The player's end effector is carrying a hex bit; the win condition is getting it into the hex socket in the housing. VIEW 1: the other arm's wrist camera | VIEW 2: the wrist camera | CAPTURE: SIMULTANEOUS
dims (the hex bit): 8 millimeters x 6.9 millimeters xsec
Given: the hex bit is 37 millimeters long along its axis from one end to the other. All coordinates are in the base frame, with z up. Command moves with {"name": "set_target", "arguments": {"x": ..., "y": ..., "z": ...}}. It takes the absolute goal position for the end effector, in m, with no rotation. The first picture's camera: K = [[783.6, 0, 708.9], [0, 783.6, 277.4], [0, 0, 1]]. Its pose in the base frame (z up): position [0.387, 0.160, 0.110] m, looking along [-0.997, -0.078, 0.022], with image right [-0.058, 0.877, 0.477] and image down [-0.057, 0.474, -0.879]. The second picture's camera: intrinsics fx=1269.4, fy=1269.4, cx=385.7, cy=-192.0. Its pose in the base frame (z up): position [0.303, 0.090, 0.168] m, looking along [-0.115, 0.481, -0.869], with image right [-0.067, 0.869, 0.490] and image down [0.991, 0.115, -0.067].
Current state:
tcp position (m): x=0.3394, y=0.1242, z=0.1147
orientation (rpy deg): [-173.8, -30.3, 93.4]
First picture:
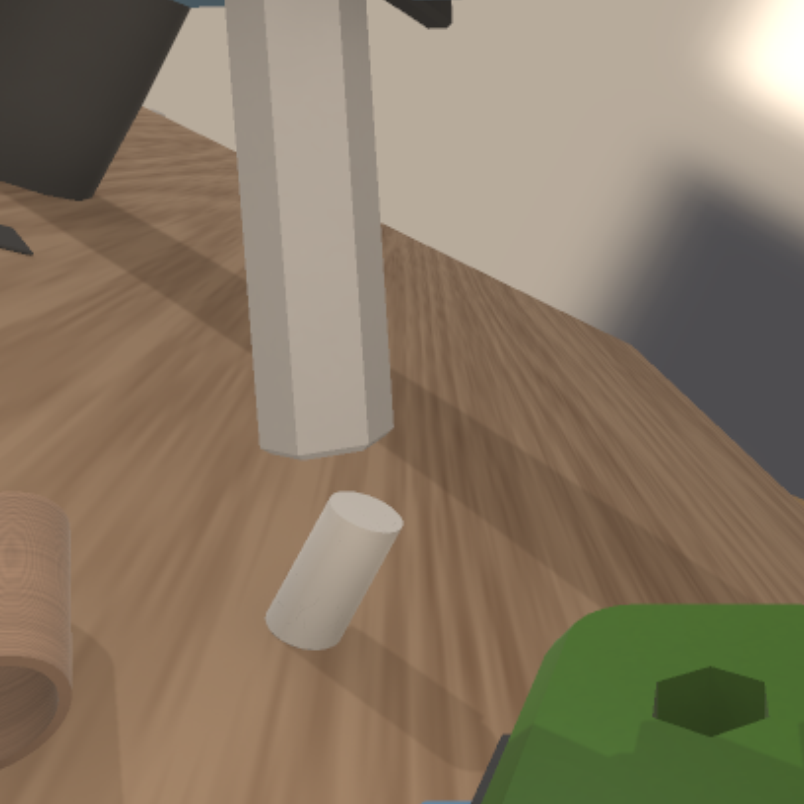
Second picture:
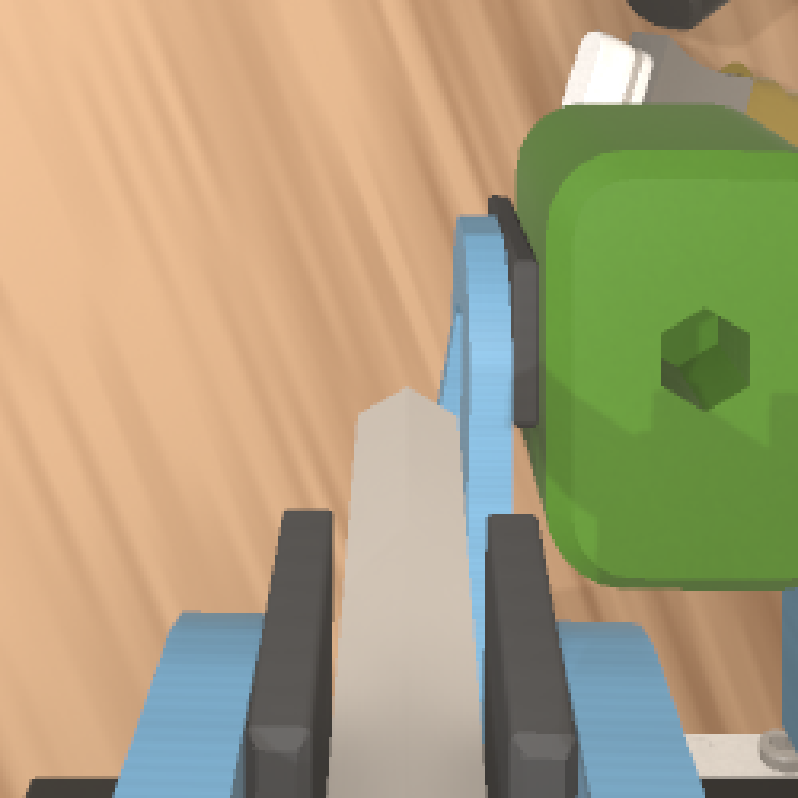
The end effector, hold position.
{"name": "set_target", "arguments": {"x": 0.3394, "y": 0.1242, "z": 0.1147}}
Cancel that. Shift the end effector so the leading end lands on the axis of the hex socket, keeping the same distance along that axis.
{"name": "set_target", "arguments": {"x": 0.3385, "y": 0.1463, "z": 0.1267}}
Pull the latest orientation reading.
[-173.8, -30.3, 93.4]
